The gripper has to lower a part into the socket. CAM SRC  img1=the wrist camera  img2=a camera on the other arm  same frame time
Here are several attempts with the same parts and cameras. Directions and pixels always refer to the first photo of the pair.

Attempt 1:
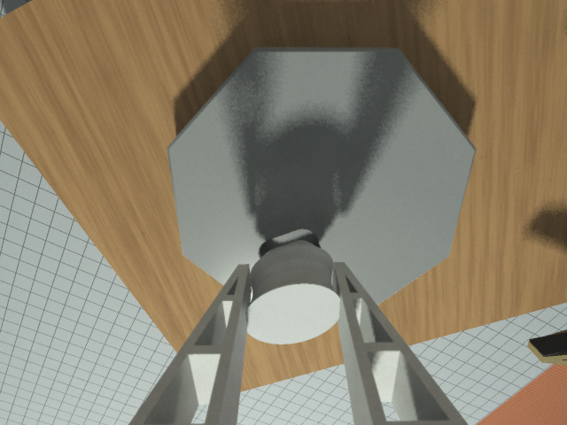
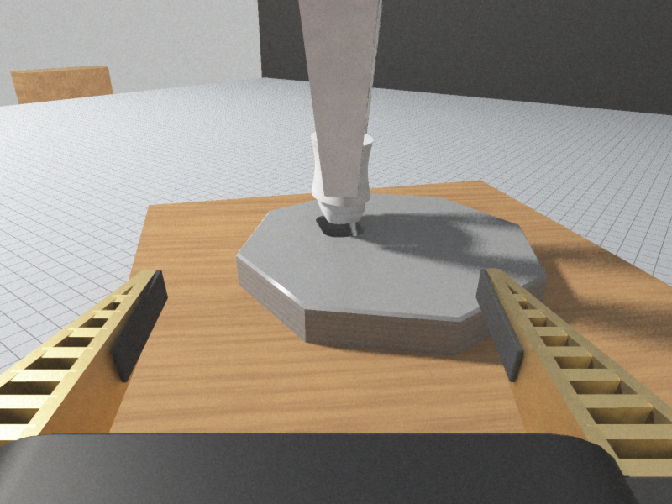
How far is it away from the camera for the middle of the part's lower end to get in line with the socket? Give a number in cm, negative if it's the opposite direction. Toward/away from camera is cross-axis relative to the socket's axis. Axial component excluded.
0.00
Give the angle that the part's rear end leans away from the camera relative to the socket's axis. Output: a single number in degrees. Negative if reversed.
0
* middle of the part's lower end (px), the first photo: (290, 258)
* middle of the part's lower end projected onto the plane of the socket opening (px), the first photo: (290, 252)
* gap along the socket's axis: 0.51 cm

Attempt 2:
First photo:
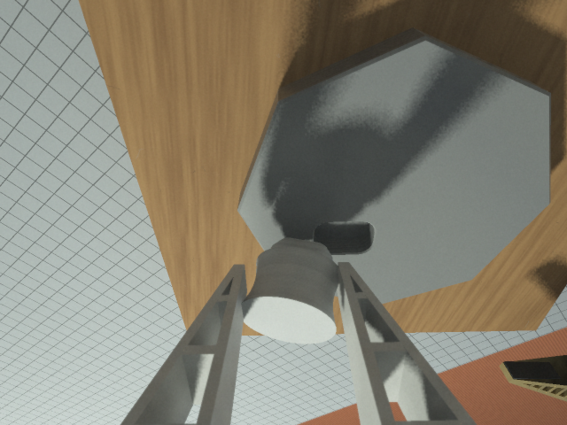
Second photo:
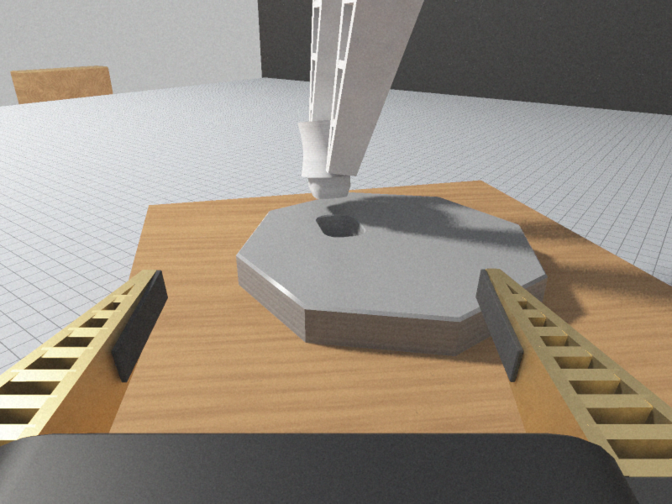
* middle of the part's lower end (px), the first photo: (302, 252)
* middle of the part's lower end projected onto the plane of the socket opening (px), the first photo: (301, 240)
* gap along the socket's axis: 0.82 cm

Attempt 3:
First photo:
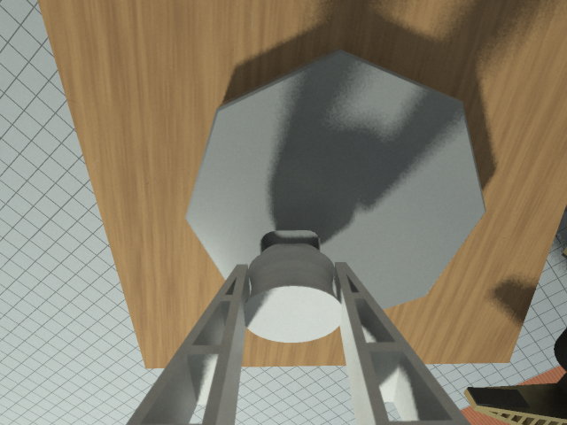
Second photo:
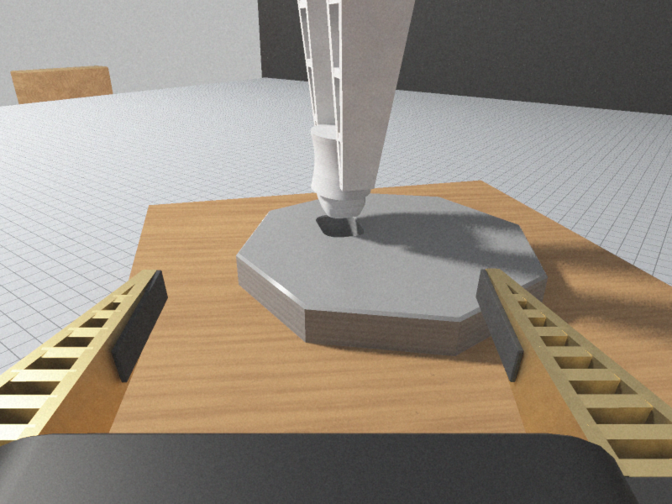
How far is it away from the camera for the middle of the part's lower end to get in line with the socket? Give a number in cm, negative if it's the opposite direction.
0.00
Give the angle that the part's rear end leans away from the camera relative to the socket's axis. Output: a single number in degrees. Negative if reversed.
0
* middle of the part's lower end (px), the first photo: (291, 258)
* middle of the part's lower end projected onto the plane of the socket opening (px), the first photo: (290, 249)
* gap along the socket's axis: 0.78 cm
